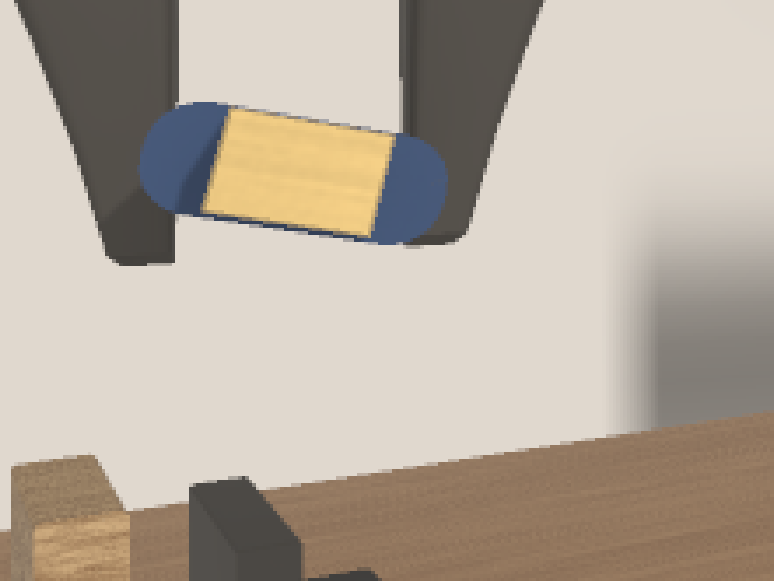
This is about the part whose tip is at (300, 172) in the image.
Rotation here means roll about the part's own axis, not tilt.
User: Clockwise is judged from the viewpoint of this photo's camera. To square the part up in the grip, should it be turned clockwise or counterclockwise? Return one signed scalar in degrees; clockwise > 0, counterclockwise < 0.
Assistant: -13
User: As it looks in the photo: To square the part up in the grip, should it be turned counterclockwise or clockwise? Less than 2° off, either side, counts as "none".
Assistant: counterclockwise
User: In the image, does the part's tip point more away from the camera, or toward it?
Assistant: toward
